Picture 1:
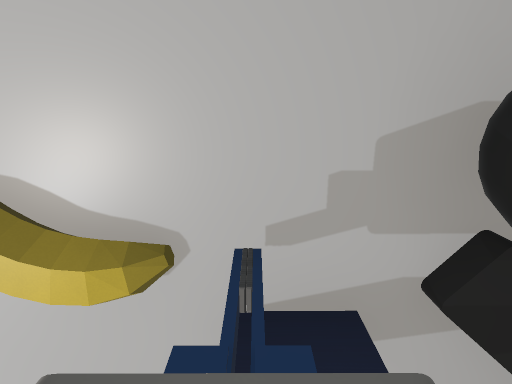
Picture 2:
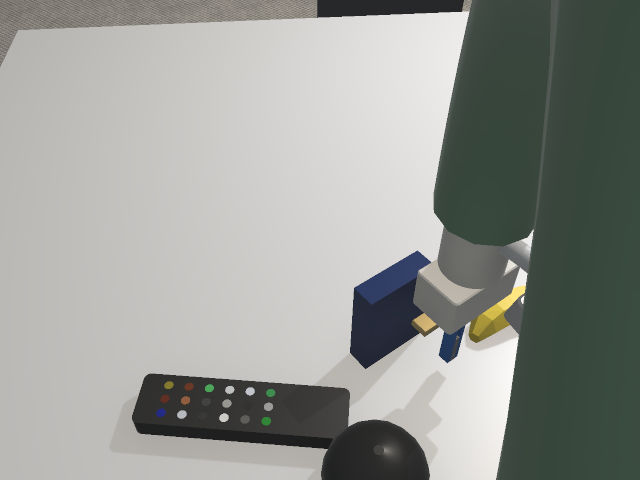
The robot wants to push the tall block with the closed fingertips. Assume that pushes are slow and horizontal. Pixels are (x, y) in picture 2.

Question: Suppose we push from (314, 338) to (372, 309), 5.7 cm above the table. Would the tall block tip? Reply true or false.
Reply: false
